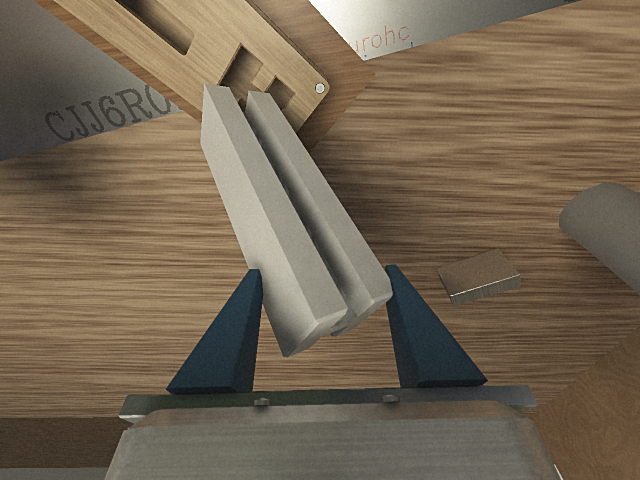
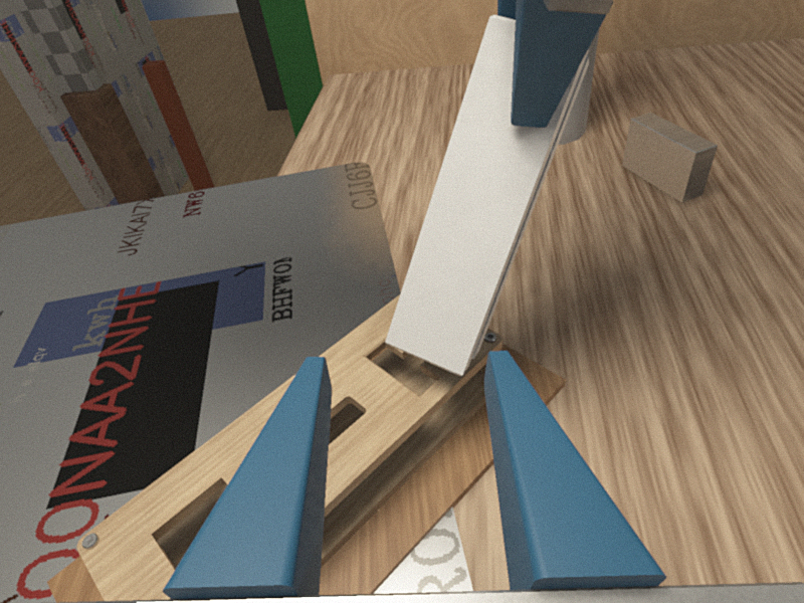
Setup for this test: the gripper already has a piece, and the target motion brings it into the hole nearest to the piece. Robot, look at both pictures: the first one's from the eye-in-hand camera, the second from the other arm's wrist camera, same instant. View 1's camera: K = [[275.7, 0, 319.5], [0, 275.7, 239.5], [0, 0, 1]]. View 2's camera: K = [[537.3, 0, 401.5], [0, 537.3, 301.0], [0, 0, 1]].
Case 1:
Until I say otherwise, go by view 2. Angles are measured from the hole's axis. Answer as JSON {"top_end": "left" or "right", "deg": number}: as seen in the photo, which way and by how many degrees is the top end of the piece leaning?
{"top_end": "right", "deg": 24.3}

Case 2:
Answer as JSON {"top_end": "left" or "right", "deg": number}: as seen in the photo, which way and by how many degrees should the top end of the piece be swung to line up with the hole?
{"top_end": "left", "deg": 24.3}

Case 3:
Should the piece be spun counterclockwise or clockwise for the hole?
Clockwise

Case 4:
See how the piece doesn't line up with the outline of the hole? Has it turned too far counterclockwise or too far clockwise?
counterclockwise

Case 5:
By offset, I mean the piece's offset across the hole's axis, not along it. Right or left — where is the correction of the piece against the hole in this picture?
Left

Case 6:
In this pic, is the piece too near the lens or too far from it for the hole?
Too near

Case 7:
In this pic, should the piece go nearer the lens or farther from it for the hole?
Farther

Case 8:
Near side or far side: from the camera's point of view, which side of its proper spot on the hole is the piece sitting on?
Near side

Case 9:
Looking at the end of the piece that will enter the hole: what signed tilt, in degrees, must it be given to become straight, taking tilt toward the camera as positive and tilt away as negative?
-24.4°

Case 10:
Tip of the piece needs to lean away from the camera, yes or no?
Yes

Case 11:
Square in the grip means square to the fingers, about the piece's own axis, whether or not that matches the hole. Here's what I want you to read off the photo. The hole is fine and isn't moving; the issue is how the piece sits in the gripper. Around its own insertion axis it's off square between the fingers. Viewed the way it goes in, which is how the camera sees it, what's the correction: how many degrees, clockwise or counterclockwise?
25.3 degrees counterclockwise

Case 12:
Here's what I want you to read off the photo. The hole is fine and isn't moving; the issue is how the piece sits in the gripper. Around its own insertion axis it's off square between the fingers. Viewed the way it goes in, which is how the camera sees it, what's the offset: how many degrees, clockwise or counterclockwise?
25.3 degrees clockwise
